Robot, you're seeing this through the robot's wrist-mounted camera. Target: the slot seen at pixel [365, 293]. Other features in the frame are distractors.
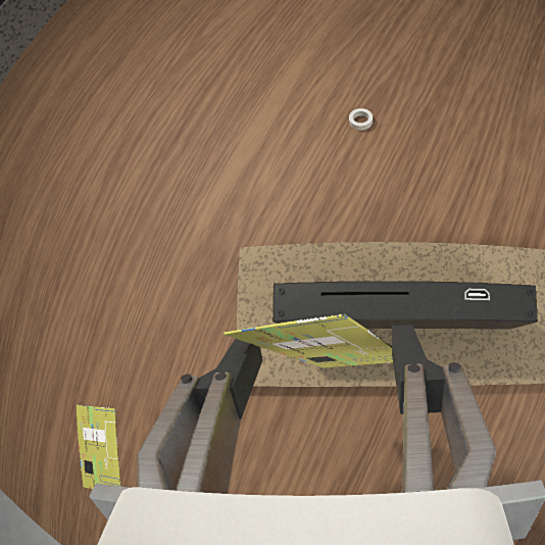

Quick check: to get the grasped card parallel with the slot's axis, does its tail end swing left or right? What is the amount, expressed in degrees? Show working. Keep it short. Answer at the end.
Tip at (365, 363)
50 mm back along its center line: (323, 345)
If it were straight, that would be at (364, 363)
The difference has a component of 41.4 px left
At about 2.27 px/mm, that's 41.4 / 2.27 = 18.2 mm
Its tail end leans asin(18.2 / 50) = 21° that way, so its tip points right
So: 21° right
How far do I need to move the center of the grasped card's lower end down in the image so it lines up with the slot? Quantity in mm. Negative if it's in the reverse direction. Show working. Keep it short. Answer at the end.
Tip at (365, 363), slot at (365, 293)
Gap along the axis ≈ 18.1 mm
Pushed straight in, it lands at (365, 363)
Its miss has a component of 70.9 px down in the image
Scale that way ≈ 1.61 px/mm
Offset = 70.9 / 1.61 = 44.0 mm
So: -44.0
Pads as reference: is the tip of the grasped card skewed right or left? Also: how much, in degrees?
21° right
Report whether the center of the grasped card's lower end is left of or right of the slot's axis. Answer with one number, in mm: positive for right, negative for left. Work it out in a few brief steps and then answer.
Tip at (365, 363), slot at (365, 293)
Gap along the axis ≈ 18.1 mm
Pushed straight in, it lands at (365, 363)
Its miss has a component of 0.3 px right
Scale that way ≈ 1.62 px/mm
Offset = 0.3 / 1.62 = 0.2 mm
So: 0.2
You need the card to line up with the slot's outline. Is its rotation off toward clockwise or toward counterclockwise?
It's off toward counterclockwise.
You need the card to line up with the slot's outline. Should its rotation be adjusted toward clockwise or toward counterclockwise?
It should be adjusted toward clockwise.
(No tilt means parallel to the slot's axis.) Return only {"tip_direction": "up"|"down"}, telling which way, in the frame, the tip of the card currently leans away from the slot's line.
{"tip_direction": "down"}
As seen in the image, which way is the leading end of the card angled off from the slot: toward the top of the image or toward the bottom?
bottom
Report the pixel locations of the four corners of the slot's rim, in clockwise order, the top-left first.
(322, 292), (408, 291), (408, 294), (322, 295)
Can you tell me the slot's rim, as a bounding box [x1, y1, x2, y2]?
[322, 291, 408, 295]
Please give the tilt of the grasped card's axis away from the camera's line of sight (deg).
24
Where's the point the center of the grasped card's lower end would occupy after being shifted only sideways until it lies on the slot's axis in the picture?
(364, 287)
